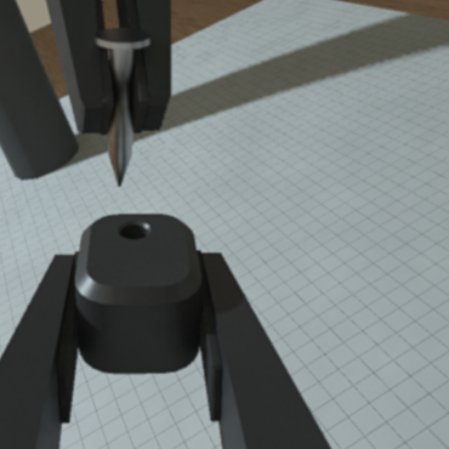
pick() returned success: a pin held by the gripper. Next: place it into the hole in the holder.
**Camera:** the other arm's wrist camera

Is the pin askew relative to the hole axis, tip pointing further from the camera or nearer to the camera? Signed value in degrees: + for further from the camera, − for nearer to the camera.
0

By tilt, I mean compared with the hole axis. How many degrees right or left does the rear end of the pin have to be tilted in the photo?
2° left.

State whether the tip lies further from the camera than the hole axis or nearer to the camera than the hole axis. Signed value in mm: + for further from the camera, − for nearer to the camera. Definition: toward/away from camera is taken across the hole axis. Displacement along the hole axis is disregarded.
-2.4

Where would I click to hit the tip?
[119, 186]

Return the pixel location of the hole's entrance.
[134, 230]

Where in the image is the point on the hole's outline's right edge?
[148, 229]

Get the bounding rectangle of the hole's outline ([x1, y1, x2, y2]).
[120, 222, 148, 238]

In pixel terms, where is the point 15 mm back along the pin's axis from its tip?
[121, 108]

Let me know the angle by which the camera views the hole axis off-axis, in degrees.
57

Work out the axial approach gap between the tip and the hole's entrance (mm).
10.7

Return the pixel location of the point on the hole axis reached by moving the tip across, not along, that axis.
[133, 179]

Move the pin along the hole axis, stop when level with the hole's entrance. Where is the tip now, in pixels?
[120, 237]

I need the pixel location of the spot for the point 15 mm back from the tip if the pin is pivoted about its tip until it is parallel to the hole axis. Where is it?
[117, 108]
